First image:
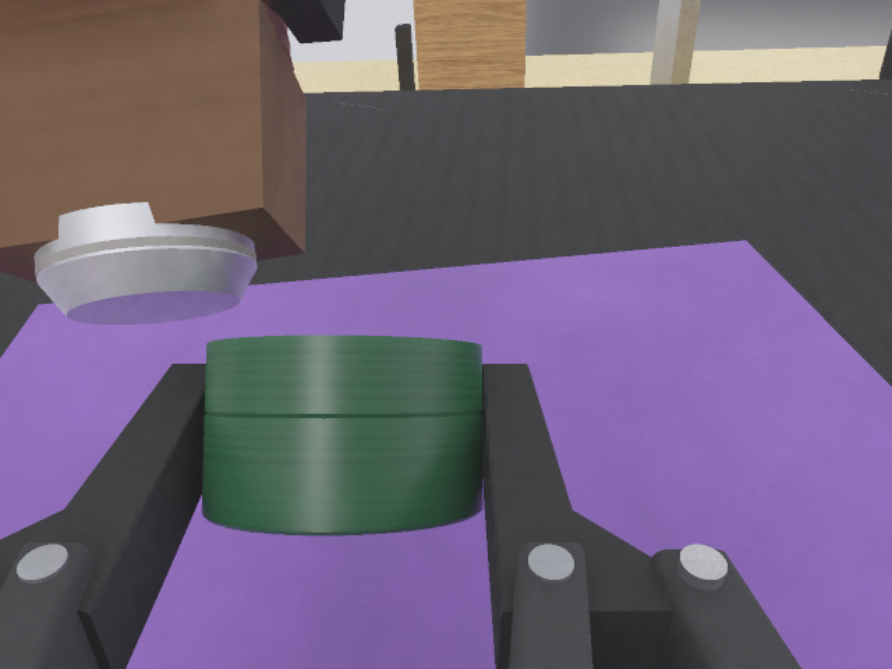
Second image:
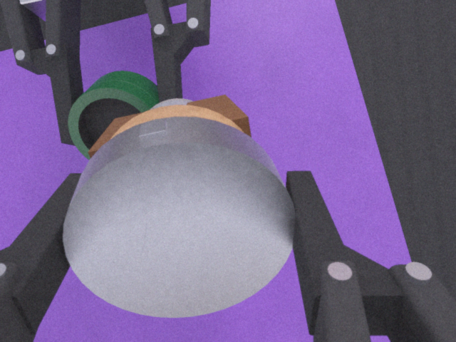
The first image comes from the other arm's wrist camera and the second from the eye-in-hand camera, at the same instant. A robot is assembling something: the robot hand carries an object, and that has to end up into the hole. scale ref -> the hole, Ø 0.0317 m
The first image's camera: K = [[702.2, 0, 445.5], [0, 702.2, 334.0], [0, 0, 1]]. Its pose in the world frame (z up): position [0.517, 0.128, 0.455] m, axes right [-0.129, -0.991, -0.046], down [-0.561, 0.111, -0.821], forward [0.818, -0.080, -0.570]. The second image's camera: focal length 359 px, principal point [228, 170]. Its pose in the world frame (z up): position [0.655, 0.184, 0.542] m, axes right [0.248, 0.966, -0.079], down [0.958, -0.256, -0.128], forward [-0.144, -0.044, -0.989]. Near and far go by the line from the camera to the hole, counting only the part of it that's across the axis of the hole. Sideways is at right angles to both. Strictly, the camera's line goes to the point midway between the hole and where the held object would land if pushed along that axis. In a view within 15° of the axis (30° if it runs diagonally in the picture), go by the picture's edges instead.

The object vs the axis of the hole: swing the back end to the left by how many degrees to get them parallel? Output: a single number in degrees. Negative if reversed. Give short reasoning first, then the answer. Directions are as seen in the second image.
Tip at [178, 129]
50 mm back along its center line: [183, 202]
If it were straight, that would be at [156, 204]
The difference has a component of 22.7 px to the right
At about 3.38 px/mm, that's 22.7 / 3.38 = 6.7 mm
Its back end leans asin(6.7 / 50) = 8° that way, so its tip points to the left
Answer: 8
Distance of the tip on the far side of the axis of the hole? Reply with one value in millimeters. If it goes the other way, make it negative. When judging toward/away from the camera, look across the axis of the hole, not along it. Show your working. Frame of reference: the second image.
The second image: tip at [178, 129], hole at [115, 132]
The first image: tip at [157, 309], hole at [348, 346]
Let g be the gap along the axis, d the offset away from the second image's camera, and s the offset to the right in the second image
s ≈ 23.0 mm
In the second image it looks -14.6 mm out along the axis: 0.53 g + 0.84 d - 0.11 s = -14.6
In the first image it looks 5.4 mm out along the axis: 1.0 g - 0.05 d - 0.05 s = 5.4
Solving: g = 5.7 mm, d = -17.9 mm
Answer: -17.9
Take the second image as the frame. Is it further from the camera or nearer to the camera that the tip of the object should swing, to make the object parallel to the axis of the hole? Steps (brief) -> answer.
Tip at [178, 129]
50 mm back along its center line: [183, 202]
If it were straight, that would be at [156, 204]
The difference has a component of 11.2 px nearer to the camera
At about 2.72 px/mm, that's 11.2 / 2.72 = 4.1 mm
Its back end leans asin(4.1 / 50) = 5° that way, so its tip points further from the camera
Answer: Nearer
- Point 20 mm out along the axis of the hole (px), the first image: [349, 215]
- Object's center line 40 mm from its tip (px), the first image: [128, 60]
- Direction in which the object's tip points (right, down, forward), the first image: [0.16, 0.98, -0.11]
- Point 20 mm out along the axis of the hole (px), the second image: [100, 155]
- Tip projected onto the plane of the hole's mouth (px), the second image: [180, 123]
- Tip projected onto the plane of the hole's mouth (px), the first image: [155, 346]
